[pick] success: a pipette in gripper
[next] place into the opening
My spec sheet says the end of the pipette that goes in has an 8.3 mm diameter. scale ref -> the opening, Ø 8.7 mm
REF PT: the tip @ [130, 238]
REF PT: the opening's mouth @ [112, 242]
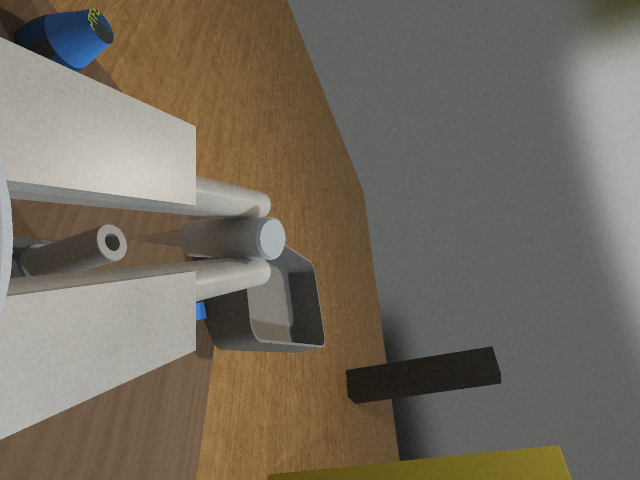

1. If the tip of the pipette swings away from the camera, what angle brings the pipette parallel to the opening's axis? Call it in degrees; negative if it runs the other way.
-19.7
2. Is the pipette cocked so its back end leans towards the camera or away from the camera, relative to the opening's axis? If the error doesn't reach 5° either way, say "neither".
towards
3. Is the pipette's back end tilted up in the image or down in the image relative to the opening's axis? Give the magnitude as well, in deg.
down, 9.6°
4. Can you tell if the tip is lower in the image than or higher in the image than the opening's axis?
lower
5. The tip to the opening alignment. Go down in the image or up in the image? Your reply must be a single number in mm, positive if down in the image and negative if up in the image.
-0.9
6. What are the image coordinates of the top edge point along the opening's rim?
[109, 233]
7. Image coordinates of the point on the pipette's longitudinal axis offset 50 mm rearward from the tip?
[198, 238]
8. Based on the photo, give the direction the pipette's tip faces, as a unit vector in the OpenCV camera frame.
[-0.80, 0.00, 0.60]
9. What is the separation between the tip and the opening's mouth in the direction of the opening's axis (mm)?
10.6 mm
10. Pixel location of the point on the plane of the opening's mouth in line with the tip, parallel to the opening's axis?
[113, 243]
